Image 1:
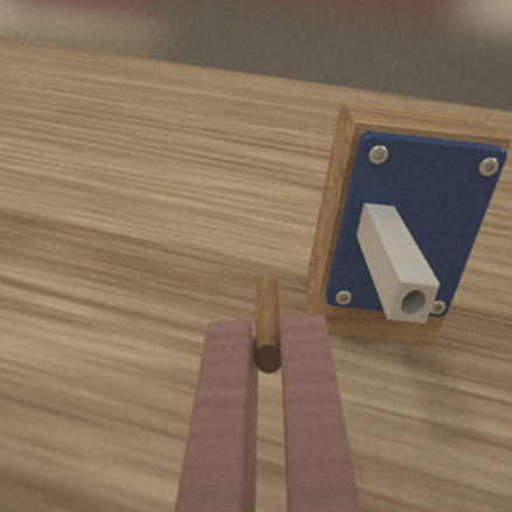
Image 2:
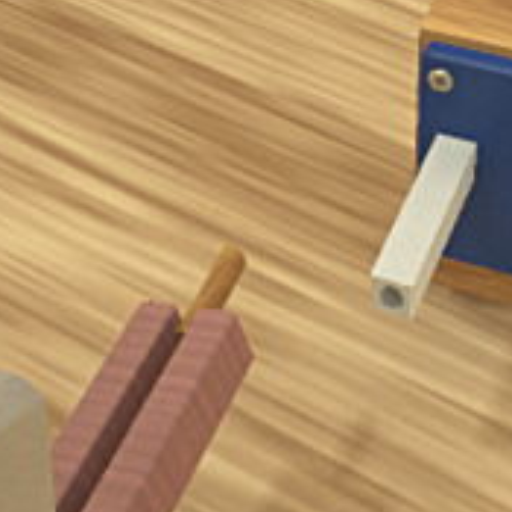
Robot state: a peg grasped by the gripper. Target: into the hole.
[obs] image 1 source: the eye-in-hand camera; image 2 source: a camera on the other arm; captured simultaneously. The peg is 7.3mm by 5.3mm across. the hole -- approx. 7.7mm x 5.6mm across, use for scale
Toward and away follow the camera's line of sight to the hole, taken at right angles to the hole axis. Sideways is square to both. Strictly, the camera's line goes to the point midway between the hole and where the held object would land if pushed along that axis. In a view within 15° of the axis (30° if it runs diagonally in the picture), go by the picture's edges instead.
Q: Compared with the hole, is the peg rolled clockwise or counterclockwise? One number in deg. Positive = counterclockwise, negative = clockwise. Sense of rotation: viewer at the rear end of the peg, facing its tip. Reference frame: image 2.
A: 12.4

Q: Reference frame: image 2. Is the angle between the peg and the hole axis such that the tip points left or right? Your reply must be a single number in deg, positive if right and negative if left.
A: -0.8
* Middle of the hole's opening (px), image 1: (413, 303)
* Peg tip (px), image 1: (266, 286)
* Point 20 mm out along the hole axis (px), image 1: (439, 359)
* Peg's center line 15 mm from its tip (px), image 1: (267, 326)
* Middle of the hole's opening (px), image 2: (391, 298)
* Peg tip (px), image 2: (234, 257)
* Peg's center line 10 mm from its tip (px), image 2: (216, 290)
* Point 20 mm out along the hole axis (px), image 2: (359, 367)
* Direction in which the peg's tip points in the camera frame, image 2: [0.32, -0.79, 0.53]
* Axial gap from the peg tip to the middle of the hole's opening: 2 mm
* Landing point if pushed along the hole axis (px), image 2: (238, 251)
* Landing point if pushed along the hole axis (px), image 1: (266, 281)
